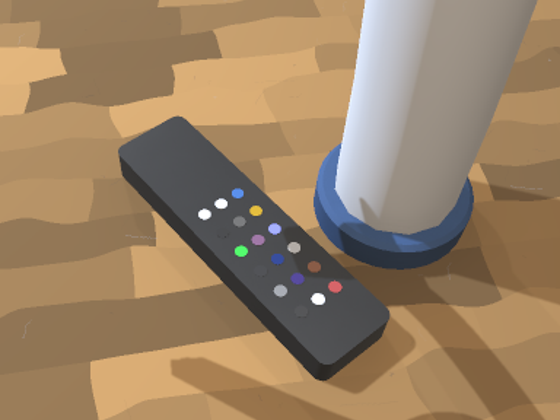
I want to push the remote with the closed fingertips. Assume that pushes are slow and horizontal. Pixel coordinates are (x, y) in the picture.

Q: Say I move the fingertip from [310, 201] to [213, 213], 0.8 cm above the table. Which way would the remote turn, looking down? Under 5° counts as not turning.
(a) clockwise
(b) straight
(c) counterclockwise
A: c
